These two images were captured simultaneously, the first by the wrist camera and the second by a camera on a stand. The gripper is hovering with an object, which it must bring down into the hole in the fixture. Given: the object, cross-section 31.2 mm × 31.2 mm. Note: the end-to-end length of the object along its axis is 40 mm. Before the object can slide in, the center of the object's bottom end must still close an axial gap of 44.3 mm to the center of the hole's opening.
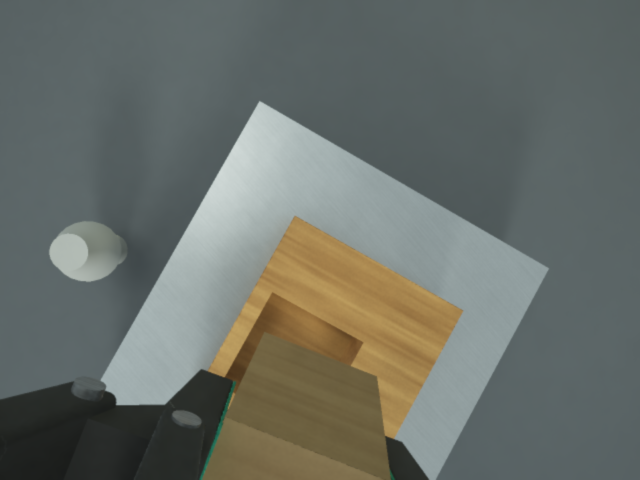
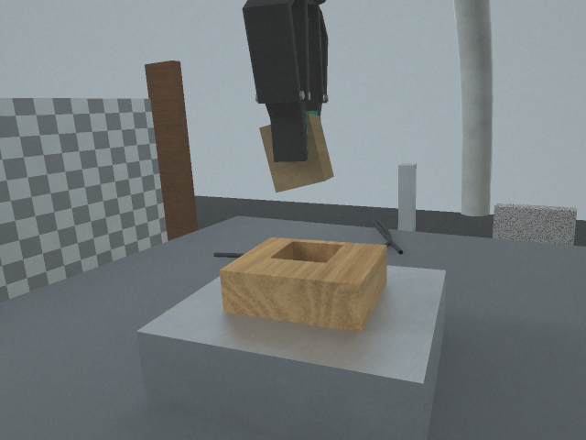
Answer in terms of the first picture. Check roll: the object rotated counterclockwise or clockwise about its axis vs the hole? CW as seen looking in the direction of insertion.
Counterclockwise
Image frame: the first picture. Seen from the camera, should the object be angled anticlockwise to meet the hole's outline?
No
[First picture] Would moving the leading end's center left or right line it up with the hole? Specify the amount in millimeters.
Left, 0.7 mm
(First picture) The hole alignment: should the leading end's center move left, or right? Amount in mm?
Left, 0.7 mm
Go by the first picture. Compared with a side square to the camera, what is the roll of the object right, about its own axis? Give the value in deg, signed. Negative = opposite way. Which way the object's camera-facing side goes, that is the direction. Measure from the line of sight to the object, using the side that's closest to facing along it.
10.9
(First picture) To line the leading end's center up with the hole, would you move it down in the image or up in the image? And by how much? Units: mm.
Down, 0.5 mm
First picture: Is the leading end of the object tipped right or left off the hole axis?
Right
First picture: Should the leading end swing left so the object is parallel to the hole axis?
Yes
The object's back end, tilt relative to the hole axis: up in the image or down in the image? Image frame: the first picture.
Down
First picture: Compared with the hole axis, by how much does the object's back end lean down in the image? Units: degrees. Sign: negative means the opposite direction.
10.4
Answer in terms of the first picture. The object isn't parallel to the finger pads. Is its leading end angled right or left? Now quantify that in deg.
Right, 3.6°
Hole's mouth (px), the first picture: (292, 363)
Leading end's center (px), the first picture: (299, 405)
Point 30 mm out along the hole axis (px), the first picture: (295, 390)
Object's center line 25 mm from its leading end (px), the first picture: (287, 466)
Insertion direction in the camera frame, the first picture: [-0.07, 0.00, 1.00]
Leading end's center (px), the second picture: (306, 184)
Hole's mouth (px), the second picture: (308, 251)
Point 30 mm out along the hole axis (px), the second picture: (306, 206)
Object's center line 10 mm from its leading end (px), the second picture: (302, 168)
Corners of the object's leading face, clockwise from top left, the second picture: (275, 192), (289, 187), (334, 176), (325, 181)
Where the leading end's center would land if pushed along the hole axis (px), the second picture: (309, 251)
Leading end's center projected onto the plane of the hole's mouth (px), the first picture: (294, 362)
